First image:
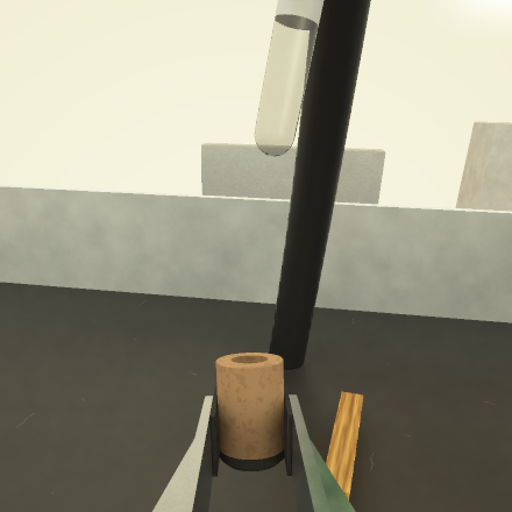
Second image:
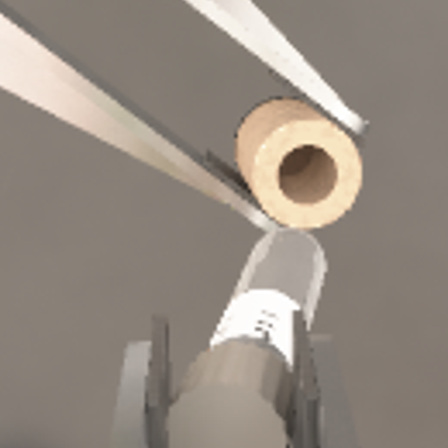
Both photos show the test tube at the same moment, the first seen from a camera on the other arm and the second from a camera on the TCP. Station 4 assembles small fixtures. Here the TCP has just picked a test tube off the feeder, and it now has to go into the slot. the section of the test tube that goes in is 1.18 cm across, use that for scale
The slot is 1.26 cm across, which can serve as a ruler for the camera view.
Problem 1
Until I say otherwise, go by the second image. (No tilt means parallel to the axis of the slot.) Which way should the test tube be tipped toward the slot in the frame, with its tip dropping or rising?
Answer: dropping
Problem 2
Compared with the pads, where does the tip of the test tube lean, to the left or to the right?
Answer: right
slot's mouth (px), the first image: (249, 359)
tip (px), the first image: (270, 155)
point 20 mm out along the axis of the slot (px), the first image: (247, 299)
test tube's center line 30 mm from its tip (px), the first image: (293, 37)
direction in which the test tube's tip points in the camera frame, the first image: [-0.19, 0.92, 0.35]
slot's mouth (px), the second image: (307, 175)
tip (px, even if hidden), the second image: (291, 253)
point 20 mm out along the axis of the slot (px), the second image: (324, 195)
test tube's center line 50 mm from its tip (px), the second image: (246, 378)
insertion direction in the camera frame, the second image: [-0.12, -0.19, 0.97]
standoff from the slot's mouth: 62.4 mm
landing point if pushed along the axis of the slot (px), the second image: (245, 177)
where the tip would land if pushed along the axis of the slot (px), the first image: (274, 365)
